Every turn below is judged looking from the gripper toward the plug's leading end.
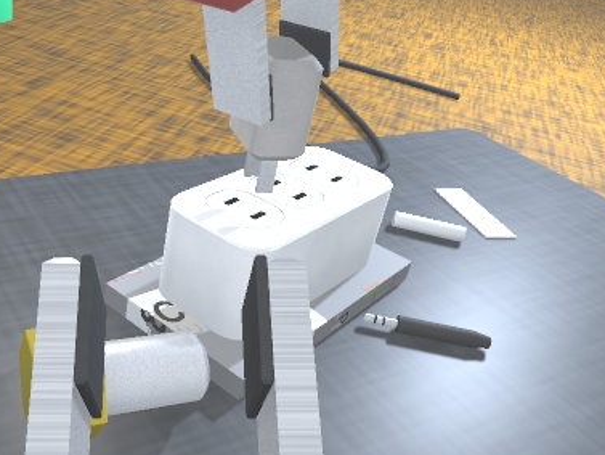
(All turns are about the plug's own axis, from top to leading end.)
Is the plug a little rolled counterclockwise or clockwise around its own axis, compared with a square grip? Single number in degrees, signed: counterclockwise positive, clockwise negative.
-32

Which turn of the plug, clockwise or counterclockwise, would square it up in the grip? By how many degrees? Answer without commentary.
counterclockwise, 32°
